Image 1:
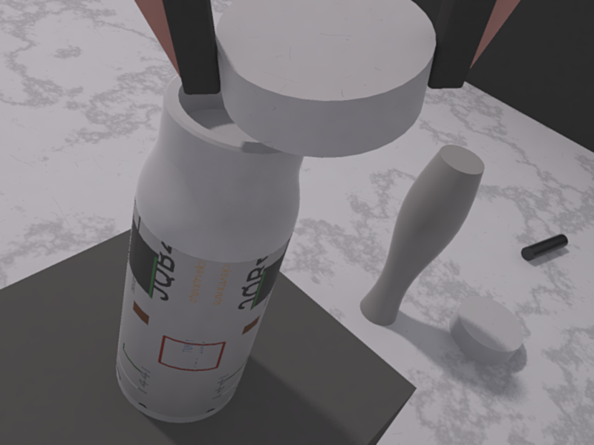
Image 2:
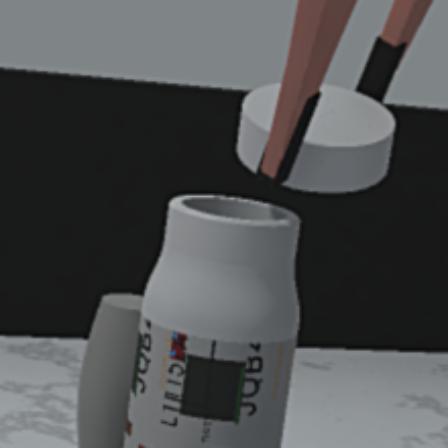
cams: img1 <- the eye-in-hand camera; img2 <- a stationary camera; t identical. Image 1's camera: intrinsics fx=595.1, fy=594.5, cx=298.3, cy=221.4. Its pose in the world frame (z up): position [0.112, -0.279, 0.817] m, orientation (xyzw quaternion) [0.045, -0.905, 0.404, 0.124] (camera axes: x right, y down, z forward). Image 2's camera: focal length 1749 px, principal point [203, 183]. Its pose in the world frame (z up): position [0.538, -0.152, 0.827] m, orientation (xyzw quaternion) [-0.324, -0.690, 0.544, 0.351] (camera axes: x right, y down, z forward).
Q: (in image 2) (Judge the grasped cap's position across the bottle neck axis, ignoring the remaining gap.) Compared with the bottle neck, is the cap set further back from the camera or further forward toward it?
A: Further back
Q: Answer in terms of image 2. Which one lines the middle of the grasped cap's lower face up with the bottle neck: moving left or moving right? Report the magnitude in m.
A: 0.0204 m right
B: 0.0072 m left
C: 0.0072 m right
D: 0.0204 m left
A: D
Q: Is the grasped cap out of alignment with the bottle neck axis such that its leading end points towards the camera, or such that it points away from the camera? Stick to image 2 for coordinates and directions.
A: Away
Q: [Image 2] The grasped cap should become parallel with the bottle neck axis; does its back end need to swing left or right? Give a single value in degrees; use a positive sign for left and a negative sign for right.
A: 0
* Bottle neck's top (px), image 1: [241, 104]
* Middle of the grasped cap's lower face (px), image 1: [322, 88]
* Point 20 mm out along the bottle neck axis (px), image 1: [258, 32]
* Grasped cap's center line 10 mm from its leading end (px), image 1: [324, 50]
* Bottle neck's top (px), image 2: [235, 208]
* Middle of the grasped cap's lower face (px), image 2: [312, 158]
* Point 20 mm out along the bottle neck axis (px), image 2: [244, 142]
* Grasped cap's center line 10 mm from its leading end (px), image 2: [316, 127]
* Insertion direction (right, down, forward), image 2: [-0.13, 0.98, 0.16]
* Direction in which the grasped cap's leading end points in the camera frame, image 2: [-0.11, 0.89, 0.45]
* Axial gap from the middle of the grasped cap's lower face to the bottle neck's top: 0.0172 m
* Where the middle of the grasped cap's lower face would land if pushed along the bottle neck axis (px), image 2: [303, 214]
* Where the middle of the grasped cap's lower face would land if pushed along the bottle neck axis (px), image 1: [302, 150]
